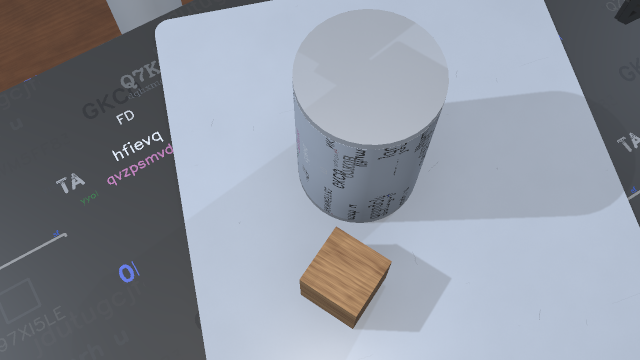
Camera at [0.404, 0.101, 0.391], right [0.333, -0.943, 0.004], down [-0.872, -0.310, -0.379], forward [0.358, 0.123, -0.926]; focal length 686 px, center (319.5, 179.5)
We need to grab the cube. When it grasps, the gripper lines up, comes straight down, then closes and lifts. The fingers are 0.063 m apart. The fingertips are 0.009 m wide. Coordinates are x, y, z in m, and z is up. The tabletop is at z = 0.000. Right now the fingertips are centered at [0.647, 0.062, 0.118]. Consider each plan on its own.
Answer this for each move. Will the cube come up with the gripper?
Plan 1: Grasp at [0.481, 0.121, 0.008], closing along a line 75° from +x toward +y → Yes
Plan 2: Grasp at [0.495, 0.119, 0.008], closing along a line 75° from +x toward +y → Yes
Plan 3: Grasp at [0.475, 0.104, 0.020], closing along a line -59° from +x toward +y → No
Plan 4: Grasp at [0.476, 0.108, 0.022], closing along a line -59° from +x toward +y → No
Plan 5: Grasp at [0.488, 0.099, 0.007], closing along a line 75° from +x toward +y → No
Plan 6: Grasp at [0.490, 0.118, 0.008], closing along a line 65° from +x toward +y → Yes
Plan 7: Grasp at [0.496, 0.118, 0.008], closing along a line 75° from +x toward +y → Yes
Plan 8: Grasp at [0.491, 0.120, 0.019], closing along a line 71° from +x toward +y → Yes
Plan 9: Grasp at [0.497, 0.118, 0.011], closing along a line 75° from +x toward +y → Yes
